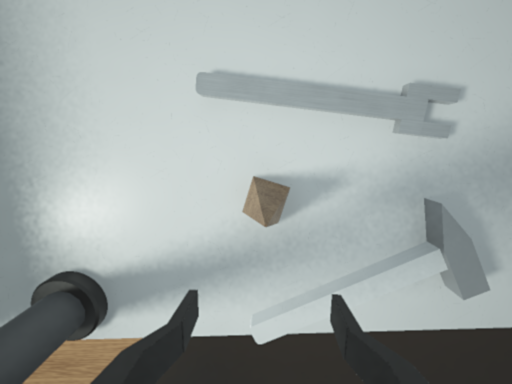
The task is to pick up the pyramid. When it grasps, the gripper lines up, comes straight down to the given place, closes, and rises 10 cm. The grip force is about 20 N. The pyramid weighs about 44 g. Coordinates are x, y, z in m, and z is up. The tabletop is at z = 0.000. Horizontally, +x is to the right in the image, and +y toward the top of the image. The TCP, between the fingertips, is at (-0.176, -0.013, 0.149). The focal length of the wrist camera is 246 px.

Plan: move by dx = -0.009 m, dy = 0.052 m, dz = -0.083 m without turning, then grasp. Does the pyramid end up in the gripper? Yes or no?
No

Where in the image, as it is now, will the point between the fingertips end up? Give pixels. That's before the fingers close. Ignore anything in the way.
(255, 196)

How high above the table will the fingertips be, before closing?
0.067 m
